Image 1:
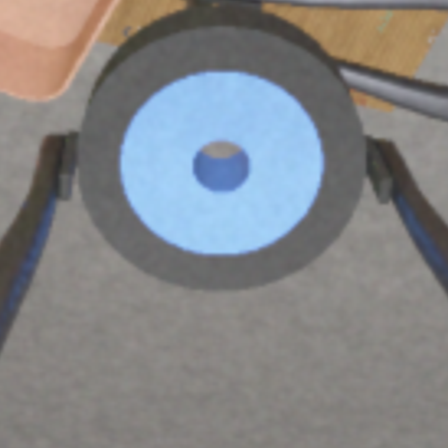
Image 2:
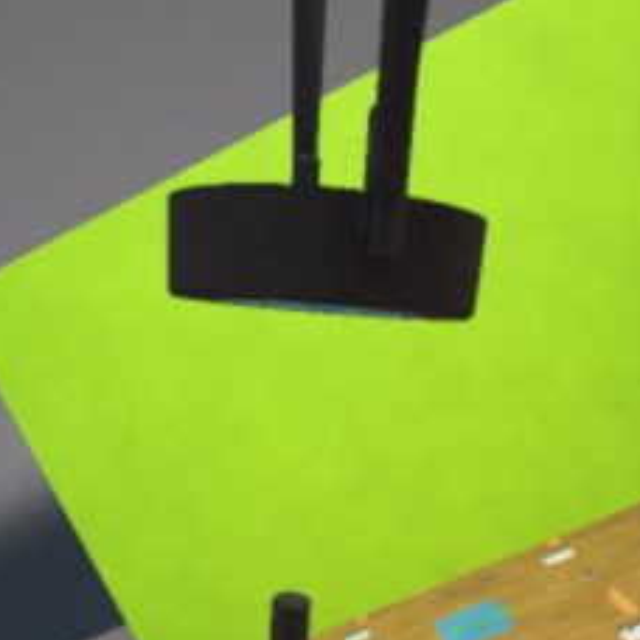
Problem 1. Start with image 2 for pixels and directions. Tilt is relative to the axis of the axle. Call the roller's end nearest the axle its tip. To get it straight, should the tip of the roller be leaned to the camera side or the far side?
Lean it 4° to the far side.
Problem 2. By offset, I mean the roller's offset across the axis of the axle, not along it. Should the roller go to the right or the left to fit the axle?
It should go to the left.
